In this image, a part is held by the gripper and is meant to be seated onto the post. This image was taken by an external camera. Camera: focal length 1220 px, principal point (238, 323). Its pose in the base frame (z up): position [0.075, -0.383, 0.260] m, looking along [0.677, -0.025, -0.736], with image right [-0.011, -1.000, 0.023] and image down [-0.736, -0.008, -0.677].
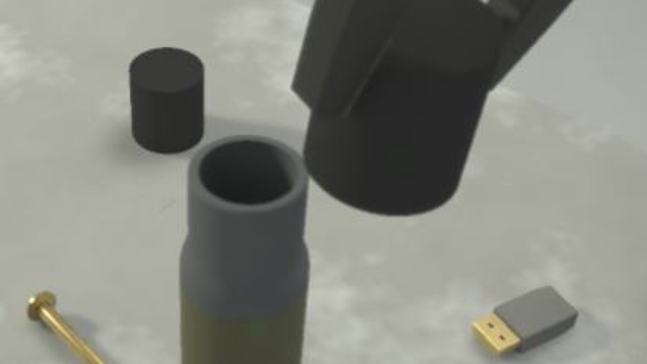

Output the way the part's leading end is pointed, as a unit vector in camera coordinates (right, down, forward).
[-0.11, 0.68, 0.72]

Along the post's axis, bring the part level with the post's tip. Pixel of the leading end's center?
(372, 227)

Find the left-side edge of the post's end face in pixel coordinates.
(189, 166)

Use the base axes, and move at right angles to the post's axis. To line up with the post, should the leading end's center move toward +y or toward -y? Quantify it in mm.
22.7 mm +y

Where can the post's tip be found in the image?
(248, 171)

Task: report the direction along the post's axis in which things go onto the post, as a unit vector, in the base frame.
[0.00, 0.00, -1.00]

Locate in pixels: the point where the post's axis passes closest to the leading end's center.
(250, 108)

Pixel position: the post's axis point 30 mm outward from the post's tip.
(253, 39)

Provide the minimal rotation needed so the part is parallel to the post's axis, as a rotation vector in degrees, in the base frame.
[-5, -1, 0]

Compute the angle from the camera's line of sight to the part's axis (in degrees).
52

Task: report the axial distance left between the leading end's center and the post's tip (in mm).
15.1

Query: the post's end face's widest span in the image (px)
117

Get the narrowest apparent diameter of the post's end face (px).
76

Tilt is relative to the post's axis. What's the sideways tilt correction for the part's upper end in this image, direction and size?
Left, 5°

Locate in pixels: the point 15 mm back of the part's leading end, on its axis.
(399, 94)

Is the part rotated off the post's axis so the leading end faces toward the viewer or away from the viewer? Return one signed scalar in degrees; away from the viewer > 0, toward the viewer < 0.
-1

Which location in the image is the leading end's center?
(381, 164)

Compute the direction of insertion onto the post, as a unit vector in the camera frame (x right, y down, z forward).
[-0.02, 0.68, 0.74]

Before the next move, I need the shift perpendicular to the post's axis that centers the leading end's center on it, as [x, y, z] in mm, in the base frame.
[15.4, 22.7, 0.0]

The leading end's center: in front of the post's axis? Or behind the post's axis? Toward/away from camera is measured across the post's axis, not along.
In front

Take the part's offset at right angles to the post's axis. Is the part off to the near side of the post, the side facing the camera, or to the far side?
near
